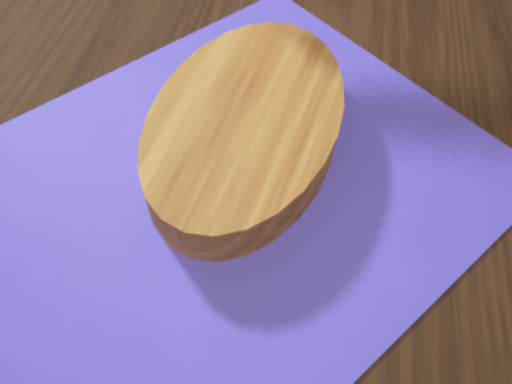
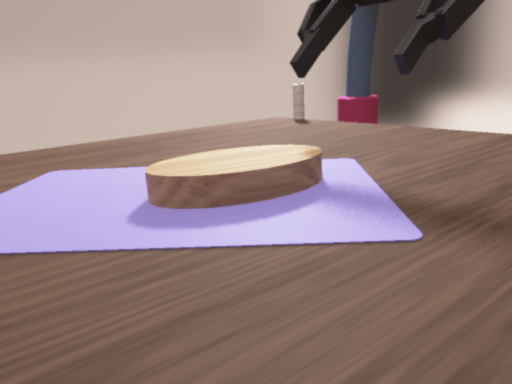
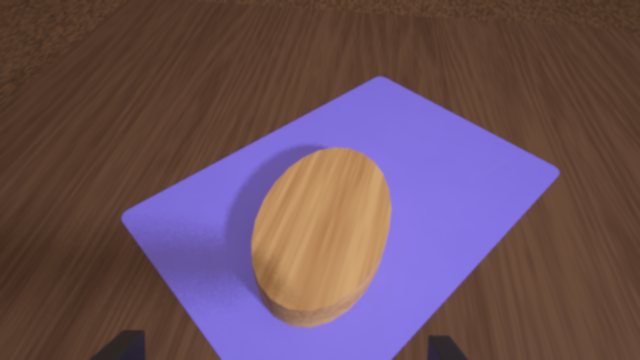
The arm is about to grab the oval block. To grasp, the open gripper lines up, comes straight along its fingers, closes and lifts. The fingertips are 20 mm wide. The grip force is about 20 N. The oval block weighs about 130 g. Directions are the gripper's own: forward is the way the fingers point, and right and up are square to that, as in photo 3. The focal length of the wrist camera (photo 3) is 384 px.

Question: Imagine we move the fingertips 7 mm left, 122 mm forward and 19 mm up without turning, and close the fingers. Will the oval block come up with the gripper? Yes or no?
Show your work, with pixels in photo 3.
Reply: Open fingertips: (216, 225) and (366, 228)
Their height above the table: 20 mm
Way in: a finger hits the oval block at (370, 249).
Answer: No

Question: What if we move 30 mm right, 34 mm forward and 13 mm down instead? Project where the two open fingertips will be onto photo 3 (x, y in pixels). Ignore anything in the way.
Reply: (248, 341) and (471, 345)

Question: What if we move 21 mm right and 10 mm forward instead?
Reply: (212, 342) and (474, 347)

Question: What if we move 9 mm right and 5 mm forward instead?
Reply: (175, 349) and (446, 353)

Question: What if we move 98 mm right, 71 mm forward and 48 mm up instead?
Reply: (392, 196) and (581, 200)

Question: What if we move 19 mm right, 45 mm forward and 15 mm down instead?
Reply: (229, 333) and (438, 337)

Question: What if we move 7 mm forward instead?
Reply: (154, 346) and (422, 351)
